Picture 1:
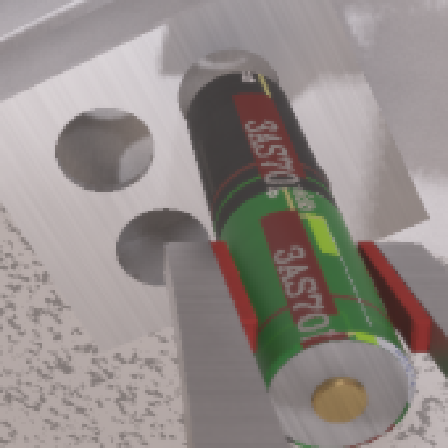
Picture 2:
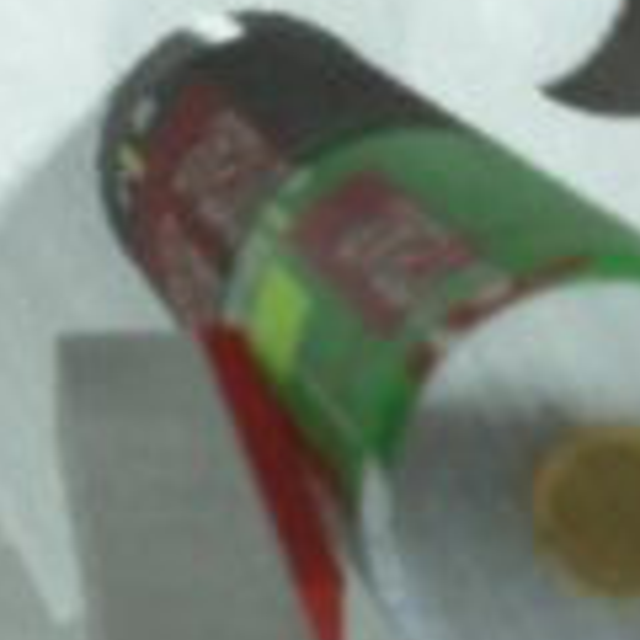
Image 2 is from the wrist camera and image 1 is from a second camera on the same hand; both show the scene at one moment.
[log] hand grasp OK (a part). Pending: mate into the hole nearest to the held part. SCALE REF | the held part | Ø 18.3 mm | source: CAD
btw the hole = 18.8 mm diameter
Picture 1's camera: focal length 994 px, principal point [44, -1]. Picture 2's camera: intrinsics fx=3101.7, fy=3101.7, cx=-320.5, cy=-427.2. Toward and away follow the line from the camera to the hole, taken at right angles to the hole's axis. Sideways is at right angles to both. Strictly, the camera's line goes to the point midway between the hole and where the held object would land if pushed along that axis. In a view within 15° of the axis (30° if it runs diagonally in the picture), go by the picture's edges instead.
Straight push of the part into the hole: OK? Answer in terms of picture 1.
Yes. It's lined up and straight, so guide it straight in.
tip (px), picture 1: [238, 116]
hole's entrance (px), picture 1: [229, 94]
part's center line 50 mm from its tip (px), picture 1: [306, 308]
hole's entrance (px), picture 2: [253, 165]
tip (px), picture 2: [274, 188]
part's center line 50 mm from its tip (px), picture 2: [505, 405]
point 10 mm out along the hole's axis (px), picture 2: [285, 194]
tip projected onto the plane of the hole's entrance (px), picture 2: [248, 165]
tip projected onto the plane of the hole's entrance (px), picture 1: [230, 94]
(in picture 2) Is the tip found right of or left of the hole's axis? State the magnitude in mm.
left, 0.2 mm
